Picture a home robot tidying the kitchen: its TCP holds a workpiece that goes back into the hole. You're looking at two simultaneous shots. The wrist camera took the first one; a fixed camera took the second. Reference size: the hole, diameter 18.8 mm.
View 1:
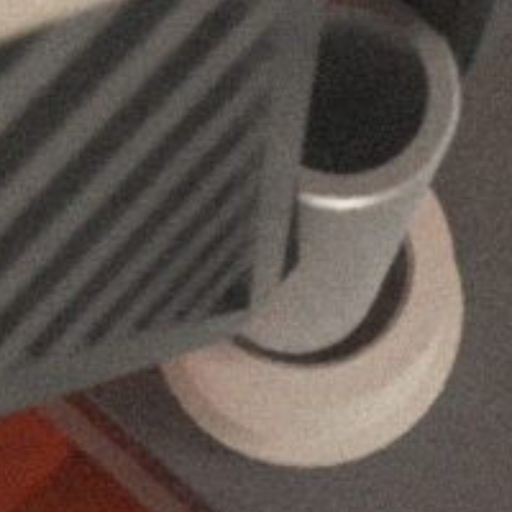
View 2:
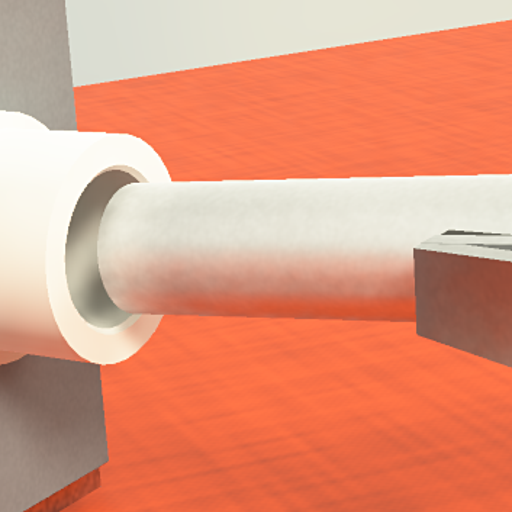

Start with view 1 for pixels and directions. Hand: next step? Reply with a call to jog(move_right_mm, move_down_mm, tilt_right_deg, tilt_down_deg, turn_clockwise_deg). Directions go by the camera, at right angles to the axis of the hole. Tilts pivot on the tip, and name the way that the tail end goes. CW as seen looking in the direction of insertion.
jog(1.0, -1.1, -3, -3, 0)
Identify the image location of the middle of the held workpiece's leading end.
(294, 268)
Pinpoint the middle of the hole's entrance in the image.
(305, 262)
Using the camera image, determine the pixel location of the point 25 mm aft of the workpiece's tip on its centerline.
(310, 205)
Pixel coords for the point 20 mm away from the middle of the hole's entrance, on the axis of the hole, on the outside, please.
(305, 201)
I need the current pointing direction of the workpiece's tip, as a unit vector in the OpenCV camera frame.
[-0.05, 0.29, 0.96]
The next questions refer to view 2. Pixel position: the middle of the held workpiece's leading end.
(136, 248)
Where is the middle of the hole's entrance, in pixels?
(116, 249)
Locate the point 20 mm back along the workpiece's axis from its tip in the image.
(282, 249)
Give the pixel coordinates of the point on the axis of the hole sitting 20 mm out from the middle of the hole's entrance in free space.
(261, 264)
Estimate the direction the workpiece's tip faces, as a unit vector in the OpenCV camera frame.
[-0.78, -0.05, 0.63]
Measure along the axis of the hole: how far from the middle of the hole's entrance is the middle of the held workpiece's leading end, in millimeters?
1.9 mm
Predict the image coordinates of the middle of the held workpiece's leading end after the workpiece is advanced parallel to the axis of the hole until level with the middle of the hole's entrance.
(123, 247)
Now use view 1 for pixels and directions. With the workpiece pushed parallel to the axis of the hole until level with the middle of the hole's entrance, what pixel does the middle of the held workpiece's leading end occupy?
(294, 274)
